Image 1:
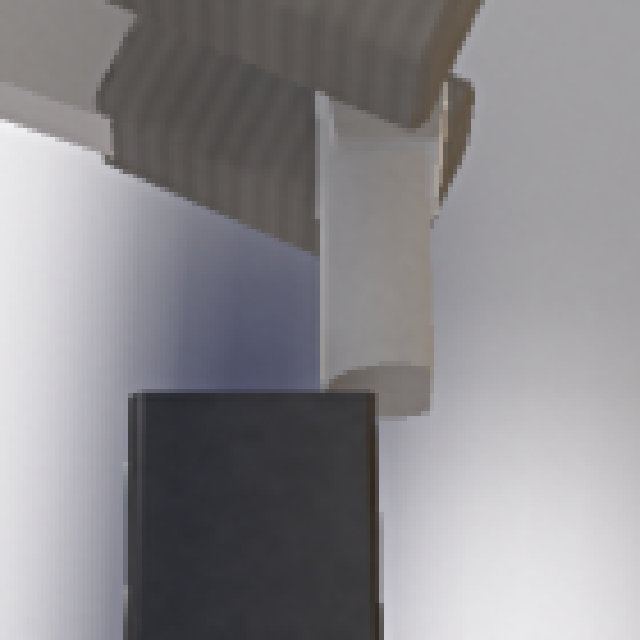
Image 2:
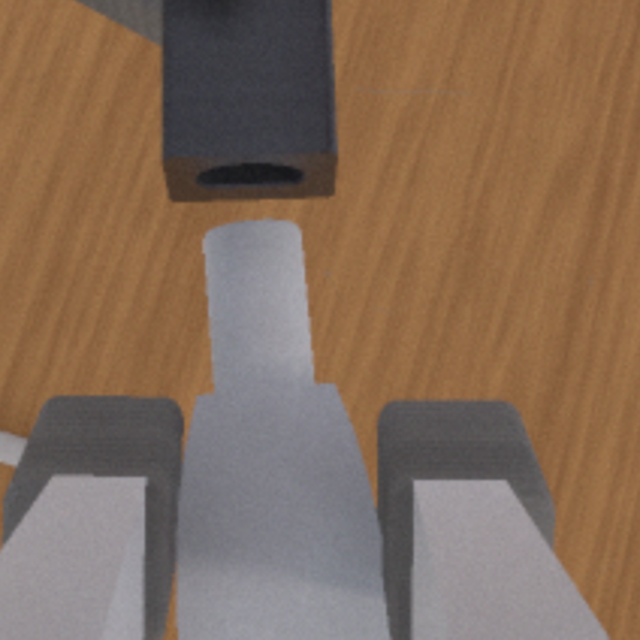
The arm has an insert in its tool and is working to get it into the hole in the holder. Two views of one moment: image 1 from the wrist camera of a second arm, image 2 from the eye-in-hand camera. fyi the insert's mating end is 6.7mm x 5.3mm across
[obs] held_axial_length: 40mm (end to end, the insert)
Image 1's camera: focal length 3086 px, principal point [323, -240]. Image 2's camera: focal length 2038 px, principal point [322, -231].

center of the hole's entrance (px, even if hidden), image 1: [253, 432]
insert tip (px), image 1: [392, 391]
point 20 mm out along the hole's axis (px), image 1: [251, 47]
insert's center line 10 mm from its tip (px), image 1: [387, 199]
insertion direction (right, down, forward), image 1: [0.02, 0.85, -0.52]
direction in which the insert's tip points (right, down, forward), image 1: [0.01, 0.82, -0.57]
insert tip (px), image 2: [251, 231]
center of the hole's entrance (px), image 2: [250, 178]
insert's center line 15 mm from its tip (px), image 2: [270, 458]
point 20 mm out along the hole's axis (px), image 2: [258, 495]
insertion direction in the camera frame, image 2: [-0.04, -0.90, 0.44]
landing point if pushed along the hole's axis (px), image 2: [251, 203]
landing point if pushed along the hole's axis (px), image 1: [393, 431]
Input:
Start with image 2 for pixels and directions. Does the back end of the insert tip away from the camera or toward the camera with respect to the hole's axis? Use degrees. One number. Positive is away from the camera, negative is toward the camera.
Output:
0
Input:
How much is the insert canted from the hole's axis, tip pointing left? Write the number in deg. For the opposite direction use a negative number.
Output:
3
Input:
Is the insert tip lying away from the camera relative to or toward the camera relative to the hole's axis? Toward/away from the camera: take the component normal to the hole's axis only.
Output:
away
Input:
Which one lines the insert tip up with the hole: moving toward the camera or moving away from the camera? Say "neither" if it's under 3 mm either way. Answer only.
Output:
toward
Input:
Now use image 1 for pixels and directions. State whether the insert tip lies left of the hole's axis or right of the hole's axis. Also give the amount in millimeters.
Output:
6.6 mm right
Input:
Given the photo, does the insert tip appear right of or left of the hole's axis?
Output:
right
